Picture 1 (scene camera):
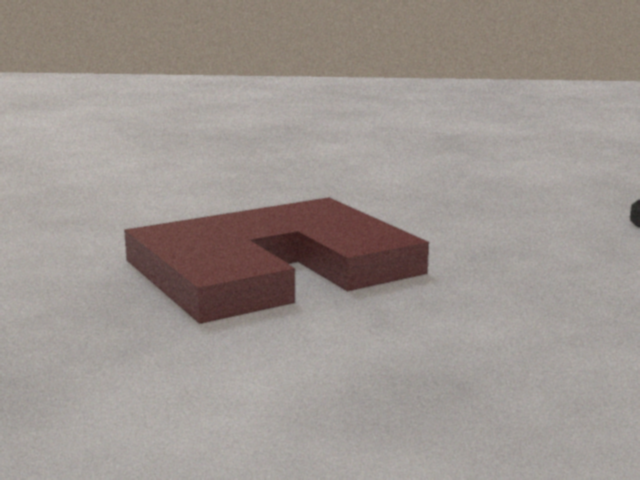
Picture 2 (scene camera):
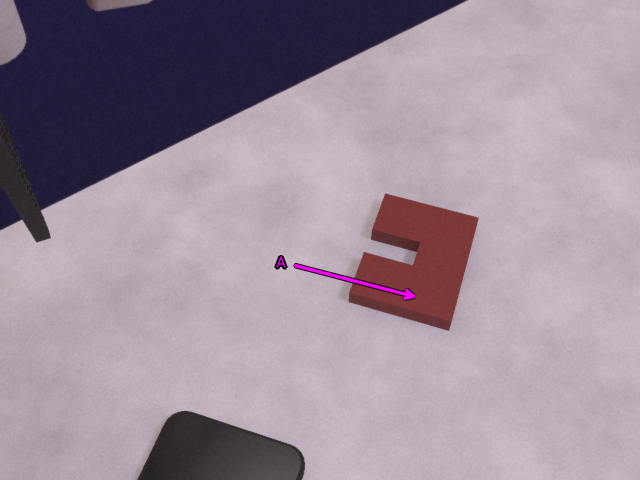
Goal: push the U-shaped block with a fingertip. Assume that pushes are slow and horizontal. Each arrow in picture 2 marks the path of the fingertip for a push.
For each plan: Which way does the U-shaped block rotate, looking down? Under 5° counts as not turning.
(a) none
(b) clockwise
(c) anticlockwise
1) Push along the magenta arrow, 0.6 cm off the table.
c
